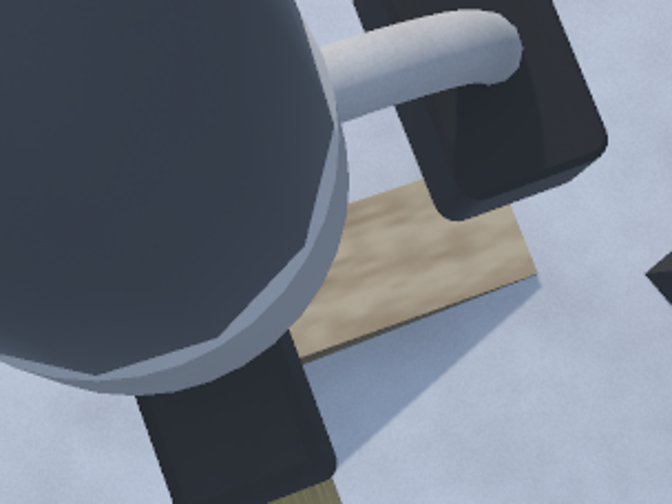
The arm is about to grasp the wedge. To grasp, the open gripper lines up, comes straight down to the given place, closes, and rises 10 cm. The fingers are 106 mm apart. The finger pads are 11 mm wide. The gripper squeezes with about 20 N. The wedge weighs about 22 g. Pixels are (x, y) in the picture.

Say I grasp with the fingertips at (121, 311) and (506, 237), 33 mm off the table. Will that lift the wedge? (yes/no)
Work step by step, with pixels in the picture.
Way in: clear.
Between the pads: nothing. They close 10 mm short of it.
Answer: no
